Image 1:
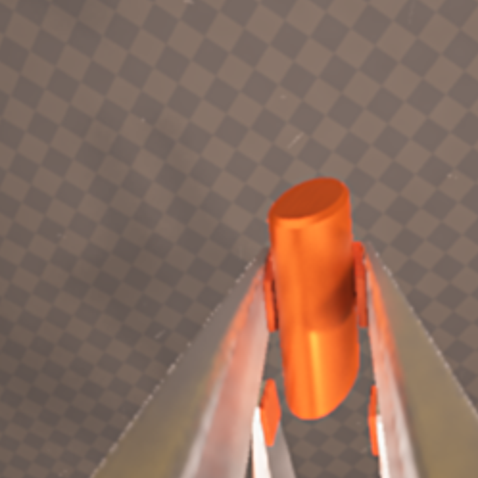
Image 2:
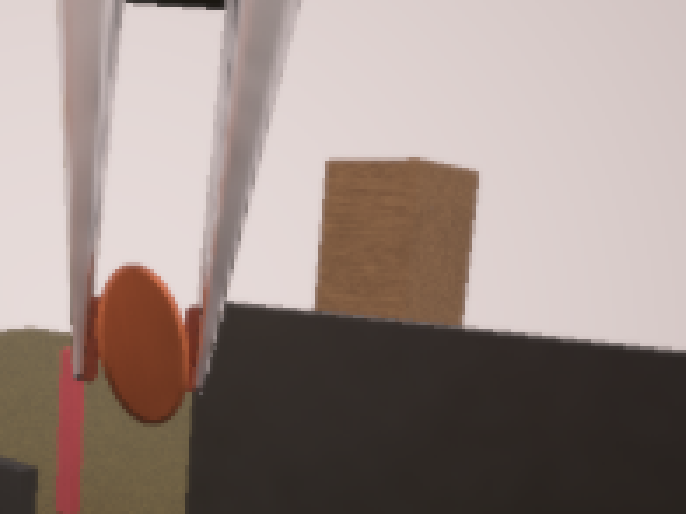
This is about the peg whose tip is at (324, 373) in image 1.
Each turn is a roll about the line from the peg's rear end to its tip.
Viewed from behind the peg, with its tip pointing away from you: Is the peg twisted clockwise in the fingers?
Yes
